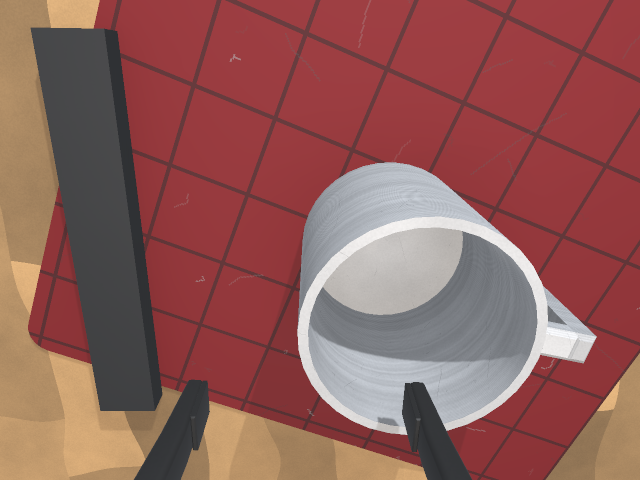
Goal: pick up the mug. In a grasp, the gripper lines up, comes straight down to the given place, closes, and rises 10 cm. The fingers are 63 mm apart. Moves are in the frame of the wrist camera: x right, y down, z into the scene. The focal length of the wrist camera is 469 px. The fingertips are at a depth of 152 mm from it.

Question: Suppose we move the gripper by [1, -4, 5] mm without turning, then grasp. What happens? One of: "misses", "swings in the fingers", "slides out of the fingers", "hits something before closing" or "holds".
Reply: misses

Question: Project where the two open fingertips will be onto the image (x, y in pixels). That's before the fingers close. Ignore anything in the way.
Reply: [214, 377] and [402, 379]
